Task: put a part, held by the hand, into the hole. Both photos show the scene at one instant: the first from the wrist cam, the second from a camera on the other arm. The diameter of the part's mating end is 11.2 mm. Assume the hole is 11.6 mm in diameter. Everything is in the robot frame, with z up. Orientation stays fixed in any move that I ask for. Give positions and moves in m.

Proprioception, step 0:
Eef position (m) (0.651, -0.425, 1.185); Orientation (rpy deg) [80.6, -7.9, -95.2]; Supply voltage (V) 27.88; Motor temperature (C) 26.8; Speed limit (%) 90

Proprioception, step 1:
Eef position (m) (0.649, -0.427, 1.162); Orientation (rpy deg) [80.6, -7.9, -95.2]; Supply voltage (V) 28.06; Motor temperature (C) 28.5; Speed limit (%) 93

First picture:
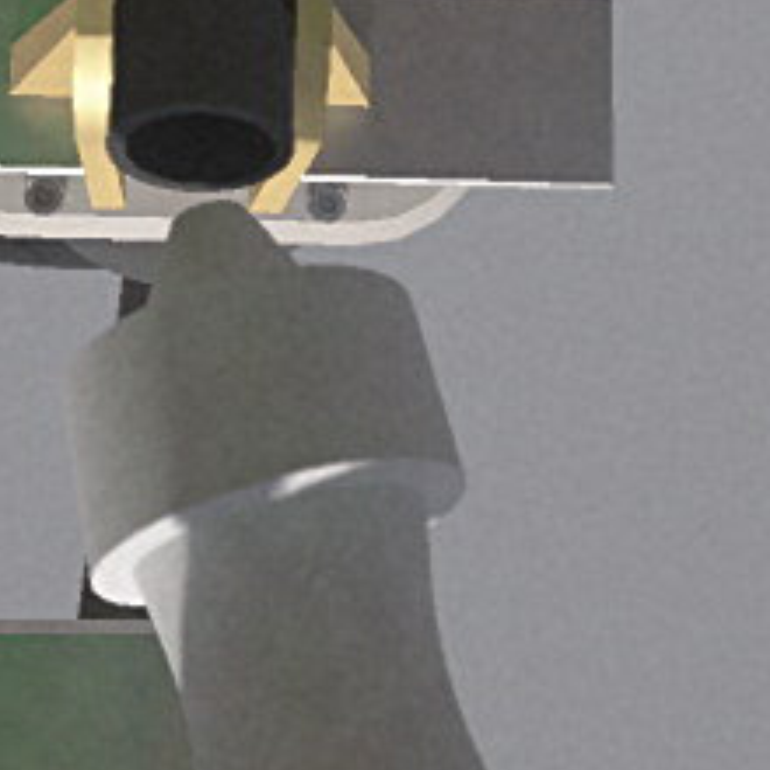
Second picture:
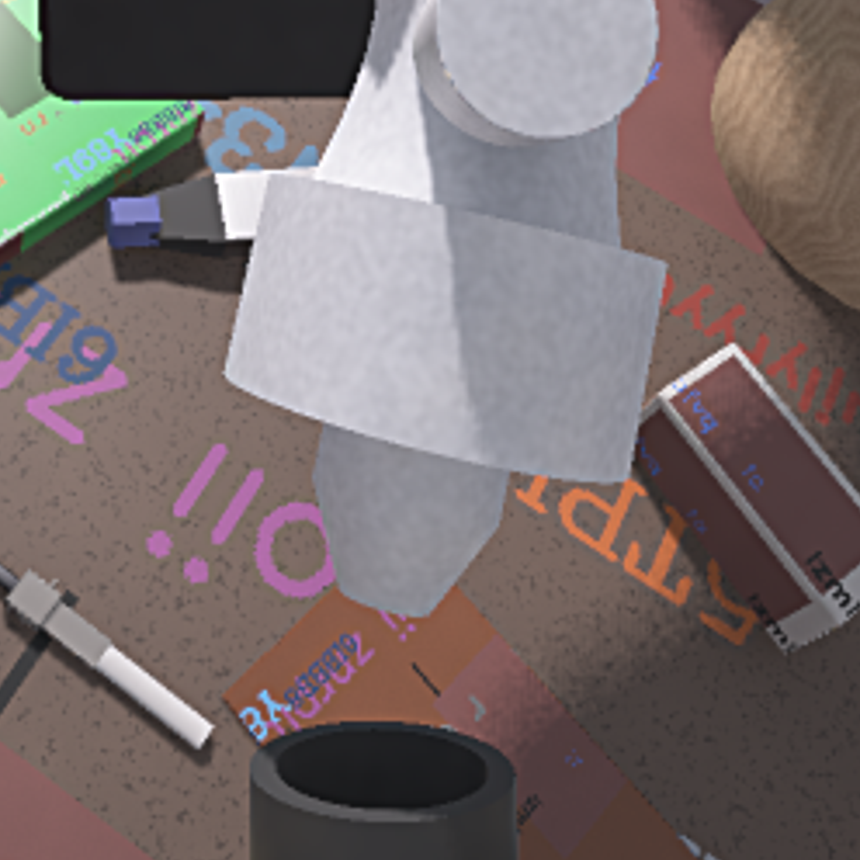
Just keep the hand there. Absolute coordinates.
(0.649, -0.427, 1.162)
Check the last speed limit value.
93%
